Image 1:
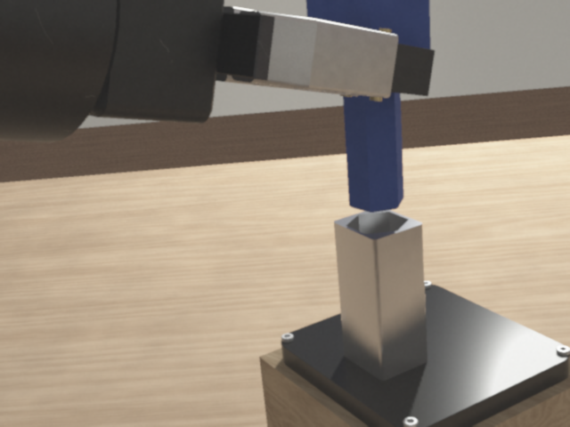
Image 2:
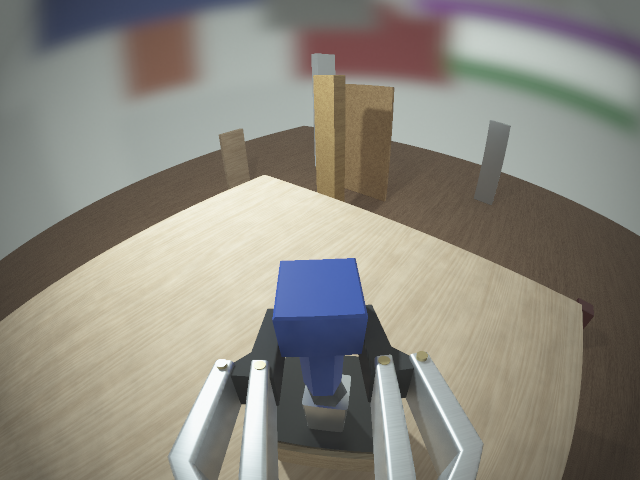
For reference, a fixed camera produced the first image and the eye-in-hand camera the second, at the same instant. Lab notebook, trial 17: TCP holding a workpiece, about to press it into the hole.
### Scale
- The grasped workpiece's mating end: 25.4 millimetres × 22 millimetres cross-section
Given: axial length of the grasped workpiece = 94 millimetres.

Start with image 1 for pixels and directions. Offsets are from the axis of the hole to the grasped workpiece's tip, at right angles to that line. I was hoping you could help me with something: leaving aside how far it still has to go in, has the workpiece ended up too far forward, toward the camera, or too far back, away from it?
back
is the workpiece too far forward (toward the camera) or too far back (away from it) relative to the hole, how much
too far back, 4.4 mm
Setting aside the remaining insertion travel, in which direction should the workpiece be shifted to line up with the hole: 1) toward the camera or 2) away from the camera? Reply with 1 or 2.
1
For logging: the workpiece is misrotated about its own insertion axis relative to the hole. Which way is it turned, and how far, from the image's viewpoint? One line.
counterclockwise 10 degrees
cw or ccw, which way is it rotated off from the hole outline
ccw
